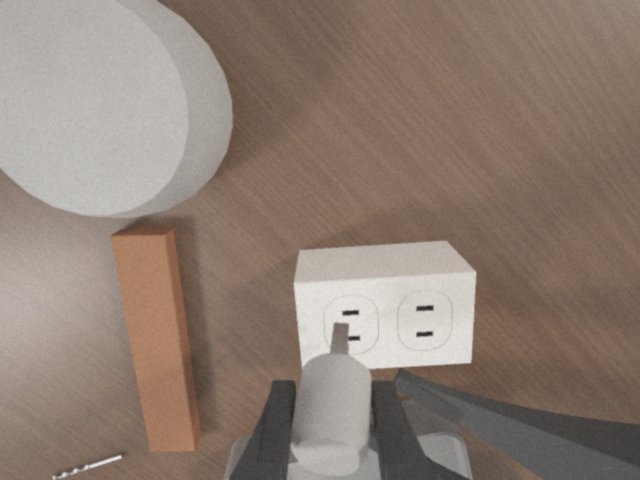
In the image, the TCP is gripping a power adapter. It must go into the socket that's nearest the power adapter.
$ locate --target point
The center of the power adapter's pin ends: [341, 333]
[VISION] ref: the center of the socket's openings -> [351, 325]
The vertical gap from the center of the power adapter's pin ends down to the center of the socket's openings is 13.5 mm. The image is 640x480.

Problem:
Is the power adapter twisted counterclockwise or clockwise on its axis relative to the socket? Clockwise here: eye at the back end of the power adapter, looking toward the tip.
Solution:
Clockwise
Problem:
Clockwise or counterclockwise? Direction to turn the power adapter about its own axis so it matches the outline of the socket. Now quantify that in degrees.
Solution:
Counterclockwise, 3.2 degrees
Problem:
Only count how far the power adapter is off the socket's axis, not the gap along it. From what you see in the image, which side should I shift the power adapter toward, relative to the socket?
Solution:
The right
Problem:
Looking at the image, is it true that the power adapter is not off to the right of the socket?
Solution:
Yes
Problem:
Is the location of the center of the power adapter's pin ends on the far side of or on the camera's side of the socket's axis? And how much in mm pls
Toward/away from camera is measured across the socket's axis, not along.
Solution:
Camera's side, 5 mm
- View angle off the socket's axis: 30.6 degrees
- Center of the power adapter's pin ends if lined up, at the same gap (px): [353, 343]
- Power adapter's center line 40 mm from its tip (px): [330, 432]
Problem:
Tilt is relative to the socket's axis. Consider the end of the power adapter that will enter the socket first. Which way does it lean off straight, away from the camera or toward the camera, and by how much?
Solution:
Toward the camera, 18.6°
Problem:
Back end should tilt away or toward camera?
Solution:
toward
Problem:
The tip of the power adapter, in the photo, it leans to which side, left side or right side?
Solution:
right
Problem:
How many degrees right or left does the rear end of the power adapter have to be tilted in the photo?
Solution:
9.3° right.
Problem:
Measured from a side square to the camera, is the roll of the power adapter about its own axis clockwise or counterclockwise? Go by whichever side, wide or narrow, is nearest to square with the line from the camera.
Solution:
Counterclockwise
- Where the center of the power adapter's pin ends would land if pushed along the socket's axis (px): [340, 316]
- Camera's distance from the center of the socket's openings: 17.7 cm
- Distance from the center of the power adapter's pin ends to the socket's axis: 7 mm
